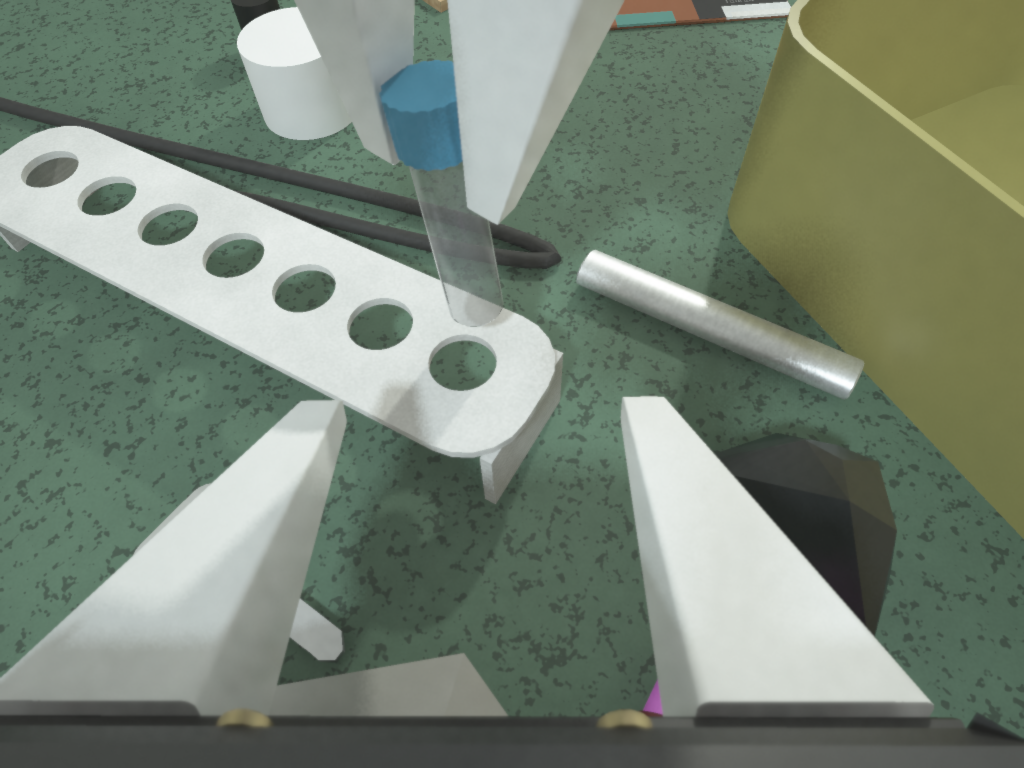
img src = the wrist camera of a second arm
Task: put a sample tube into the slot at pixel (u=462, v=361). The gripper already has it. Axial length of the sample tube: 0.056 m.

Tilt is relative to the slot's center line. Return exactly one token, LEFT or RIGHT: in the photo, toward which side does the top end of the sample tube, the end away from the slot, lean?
LEFT
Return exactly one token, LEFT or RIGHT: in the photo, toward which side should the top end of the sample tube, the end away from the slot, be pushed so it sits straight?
RIGHT
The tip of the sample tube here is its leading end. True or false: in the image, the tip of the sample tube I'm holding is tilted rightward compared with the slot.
True
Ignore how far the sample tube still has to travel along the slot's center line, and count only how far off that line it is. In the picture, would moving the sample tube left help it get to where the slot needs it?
Yes
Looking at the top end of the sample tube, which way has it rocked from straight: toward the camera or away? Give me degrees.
Away from the camera, 4.4°
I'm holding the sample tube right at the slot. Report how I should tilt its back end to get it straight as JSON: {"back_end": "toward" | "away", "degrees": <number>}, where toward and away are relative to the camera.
{"back_end": "toward", "degrees": 4.4}
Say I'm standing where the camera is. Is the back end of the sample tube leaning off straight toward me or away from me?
Away
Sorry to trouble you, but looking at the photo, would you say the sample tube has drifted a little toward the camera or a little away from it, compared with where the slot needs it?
away
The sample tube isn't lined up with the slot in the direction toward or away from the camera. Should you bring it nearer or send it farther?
Nearer
